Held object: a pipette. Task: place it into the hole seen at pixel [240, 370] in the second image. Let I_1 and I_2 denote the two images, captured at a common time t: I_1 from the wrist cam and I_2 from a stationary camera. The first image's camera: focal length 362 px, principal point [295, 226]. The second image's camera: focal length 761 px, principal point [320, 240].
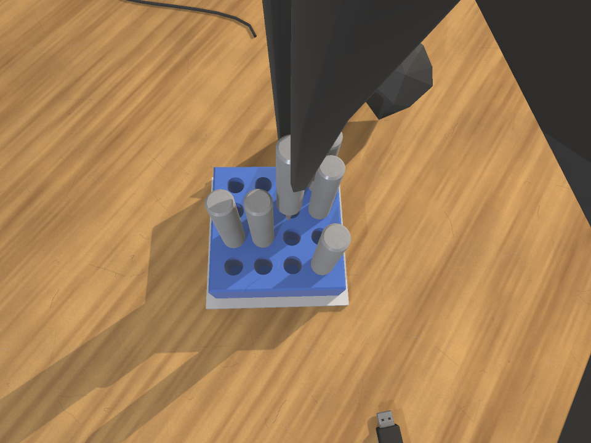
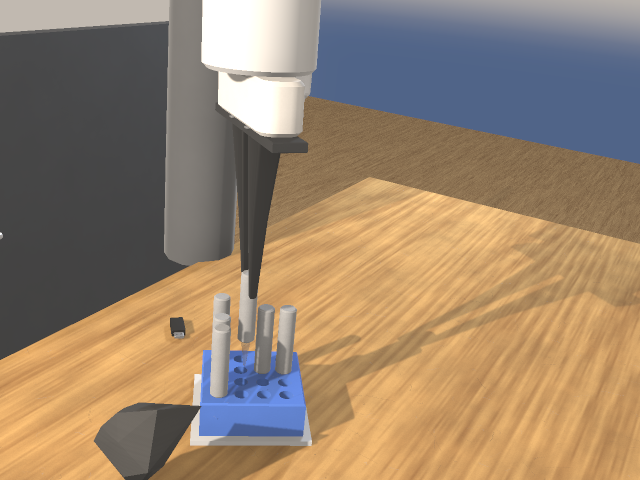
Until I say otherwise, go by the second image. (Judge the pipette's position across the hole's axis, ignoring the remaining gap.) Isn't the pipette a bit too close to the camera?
Yes
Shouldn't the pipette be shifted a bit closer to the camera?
No
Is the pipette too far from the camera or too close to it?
Too close to the camera, by 7.0 mm.
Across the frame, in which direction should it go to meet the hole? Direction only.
left
